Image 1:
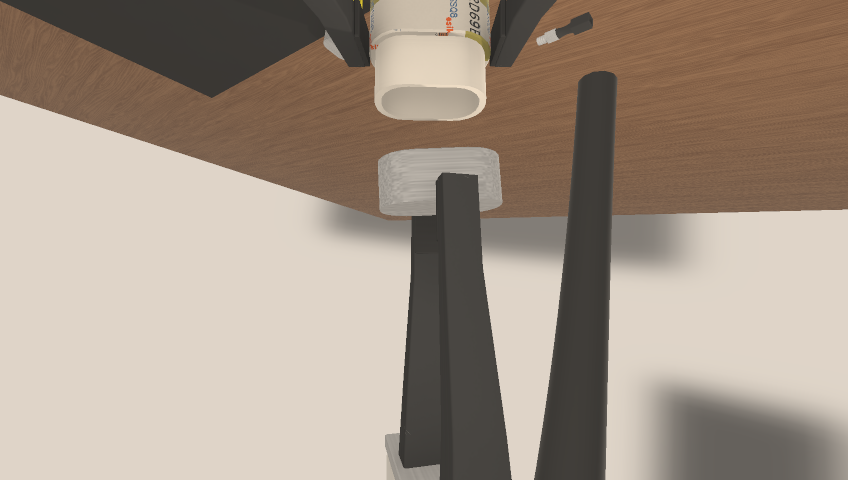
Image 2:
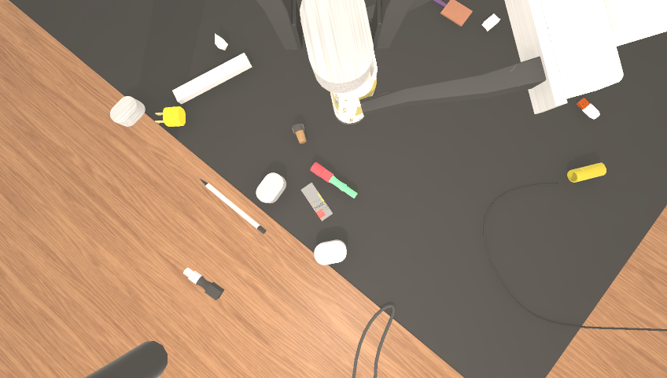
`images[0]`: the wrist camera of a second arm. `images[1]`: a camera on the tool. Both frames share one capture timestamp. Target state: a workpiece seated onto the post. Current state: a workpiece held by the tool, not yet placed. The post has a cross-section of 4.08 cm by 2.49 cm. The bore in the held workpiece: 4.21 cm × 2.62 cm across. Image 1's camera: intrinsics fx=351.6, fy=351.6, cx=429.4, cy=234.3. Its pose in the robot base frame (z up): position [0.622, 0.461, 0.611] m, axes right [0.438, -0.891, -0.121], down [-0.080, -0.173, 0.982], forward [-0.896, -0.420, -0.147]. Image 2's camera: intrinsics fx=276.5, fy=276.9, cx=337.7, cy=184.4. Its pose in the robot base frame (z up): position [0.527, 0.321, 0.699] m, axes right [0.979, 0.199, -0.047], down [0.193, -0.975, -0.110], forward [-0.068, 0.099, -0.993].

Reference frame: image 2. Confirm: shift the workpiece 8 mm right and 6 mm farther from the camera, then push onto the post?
No. Tilt the workpiece's back end 3.6° farther from the camera, pivoting on its leading end. Then make that move, and guide it straight on.

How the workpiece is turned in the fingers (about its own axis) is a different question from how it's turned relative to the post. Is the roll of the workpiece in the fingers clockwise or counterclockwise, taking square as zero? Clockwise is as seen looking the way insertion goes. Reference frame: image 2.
counterclockwise
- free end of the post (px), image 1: (430, 104)
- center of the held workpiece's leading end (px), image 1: (437, 161)
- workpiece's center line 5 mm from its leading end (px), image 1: (438, 174)
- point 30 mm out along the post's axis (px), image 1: (431, 182)
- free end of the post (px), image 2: (353, 54)
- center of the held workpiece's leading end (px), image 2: (338, 48)
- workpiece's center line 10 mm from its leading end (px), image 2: (337, 40)
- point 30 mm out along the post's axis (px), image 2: (356, 26)
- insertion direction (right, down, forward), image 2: [0.00, -0.01, 1.00]
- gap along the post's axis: 18 mm
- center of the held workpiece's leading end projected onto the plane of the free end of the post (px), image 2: (338, 63)
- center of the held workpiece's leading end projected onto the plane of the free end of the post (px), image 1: (437, 117)

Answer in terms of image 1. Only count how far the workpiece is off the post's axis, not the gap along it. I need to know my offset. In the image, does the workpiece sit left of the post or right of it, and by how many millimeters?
Right of it, 3 mm

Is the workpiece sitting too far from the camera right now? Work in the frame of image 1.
Yes

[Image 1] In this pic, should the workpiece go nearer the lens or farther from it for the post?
Nearer
